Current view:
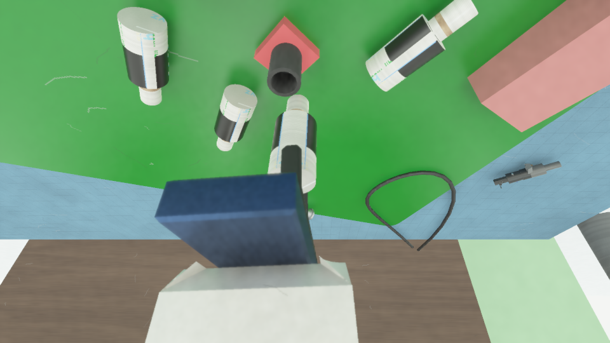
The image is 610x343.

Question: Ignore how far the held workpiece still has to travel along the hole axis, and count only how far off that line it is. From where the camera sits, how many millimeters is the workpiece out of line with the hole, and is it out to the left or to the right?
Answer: 7.3 mm, to the right
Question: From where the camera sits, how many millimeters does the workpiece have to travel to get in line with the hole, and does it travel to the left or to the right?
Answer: 7.3 mm, to the left
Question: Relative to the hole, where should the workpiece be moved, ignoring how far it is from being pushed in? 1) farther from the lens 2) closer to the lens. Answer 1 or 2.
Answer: 2
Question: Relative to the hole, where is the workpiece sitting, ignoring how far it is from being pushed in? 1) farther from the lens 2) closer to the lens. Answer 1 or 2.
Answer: 1
